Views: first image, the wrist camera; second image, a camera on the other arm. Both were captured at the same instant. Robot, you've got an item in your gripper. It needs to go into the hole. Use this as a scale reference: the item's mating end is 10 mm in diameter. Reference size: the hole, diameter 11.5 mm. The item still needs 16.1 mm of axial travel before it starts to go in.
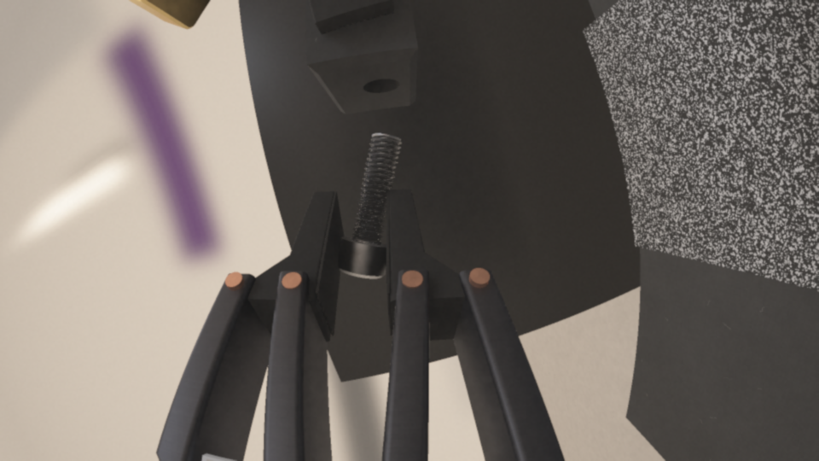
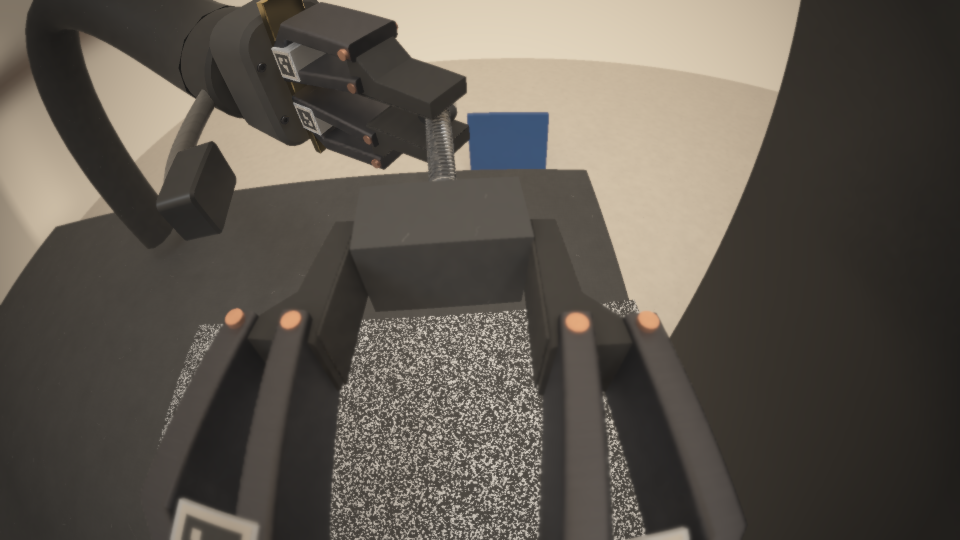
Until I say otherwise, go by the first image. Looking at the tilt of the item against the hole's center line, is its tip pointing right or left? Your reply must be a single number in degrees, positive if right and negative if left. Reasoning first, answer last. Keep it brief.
Tip at [387, 137]
30 mm back along its center line: [368, 230]
If it were straight, that would be at [398, 231]
The difference has a component of 29.7 px left
At about 3.19 px/mm, that's 29.7 / 3.19 = 9.3 mm
Its back end leans asin(9.3 / 30) = 18° that way, so its tip points right
=> 18
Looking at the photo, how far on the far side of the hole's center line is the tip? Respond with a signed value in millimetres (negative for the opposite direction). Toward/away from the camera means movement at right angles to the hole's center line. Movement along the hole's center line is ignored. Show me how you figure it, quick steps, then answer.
The first image: tip at [387, 137], hole at [381, 86]
The second image: tip at [443, 186], hole at [431, 220]
Let g be the gap along the axis, d the offset away from the first image's camera, and s the offset to the right in the first image
s ≈ -0.1 mm
In the first image it looks 16.5 mm out along the axis: 0.92 g + 0.38 d = 16.5
In the second image it looks 4.1 mm across the axis (right is positive): 0.99 d + 0.12 s = 4.1
Solving: g = 16.2 mm, d = 4.2 mm
=> 4.2
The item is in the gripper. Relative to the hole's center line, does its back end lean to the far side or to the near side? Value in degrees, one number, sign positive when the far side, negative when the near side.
-1
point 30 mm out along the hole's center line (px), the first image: [392, 179]
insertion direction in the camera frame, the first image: [-0.12, -0.99, -0.07]
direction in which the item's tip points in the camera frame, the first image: [0.19, -0.98, -0.04]
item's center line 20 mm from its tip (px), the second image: [439, 140]
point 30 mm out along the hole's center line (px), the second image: [431, 163]
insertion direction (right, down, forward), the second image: [0.10, 0.80, -0.59]
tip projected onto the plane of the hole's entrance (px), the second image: [444, 219]
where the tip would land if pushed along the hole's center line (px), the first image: [381, 90]
